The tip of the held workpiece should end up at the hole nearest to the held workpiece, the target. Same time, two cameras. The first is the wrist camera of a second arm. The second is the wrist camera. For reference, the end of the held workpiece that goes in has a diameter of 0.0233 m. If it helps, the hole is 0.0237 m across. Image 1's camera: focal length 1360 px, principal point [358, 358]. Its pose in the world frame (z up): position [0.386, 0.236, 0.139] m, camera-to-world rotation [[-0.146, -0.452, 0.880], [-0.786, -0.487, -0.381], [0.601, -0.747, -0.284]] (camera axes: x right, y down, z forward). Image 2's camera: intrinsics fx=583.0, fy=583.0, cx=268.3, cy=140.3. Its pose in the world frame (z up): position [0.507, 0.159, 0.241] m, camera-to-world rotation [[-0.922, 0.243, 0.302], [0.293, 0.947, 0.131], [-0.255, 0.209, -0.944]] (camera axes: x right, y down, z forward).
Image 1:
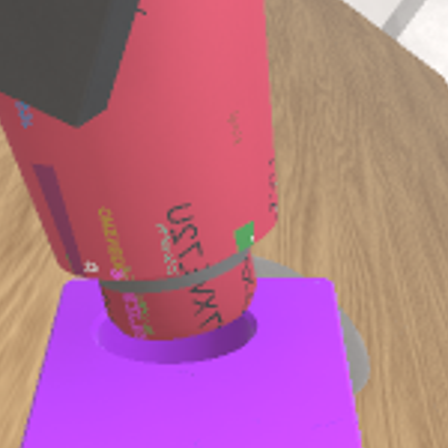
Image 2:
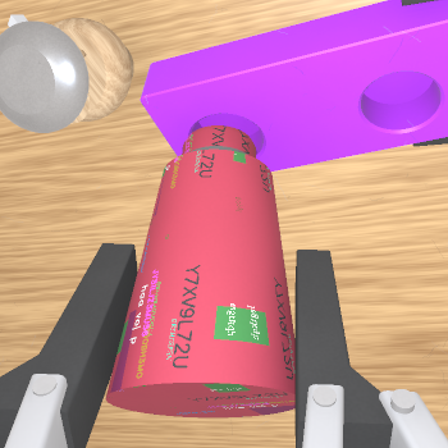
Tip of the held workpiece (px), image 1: [185, 309]
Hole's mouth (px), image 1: [174, 326]
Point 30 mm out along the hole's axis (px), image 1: [168, 137]
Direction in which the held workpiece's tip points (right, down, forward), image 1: [0.15, 0.89, 0.44]
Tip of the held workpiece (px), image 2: [220, 144]
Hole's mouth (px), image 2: [227, 141]
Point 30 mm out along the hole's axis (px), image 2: [217, 217]
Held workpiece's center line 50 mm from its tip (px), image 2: [211, 297]
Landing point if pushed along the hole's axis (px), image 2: [220, 139]
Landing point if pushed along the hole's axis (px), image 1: [185, 321]

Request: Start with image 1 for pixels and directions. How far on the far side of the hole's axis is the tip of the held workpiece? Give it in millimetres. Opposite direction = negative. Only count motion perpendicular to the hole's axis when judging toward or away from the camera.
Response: 1.5

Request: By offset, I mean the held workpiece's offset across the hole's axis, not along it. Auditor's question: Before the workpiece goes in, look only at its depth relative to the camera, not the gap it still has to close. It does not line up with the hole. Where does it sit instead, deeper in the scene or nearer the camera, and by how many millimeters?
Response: Deeper in the scene, 1.5 mm

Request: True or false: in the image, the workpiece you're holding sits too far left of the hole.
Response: False

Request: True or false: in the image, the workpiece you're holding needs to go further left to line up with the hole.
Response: True

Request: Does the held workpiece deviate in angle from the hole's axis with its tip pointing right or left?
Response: Right

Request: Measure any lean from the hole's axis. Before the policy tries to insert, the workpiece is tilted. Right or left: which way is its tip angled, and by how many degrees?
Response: Right, 10 degrees

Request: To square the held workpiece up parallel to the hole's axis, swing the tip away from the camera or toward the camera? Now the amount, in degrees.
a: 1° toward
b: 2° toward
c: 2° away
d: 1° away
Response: c
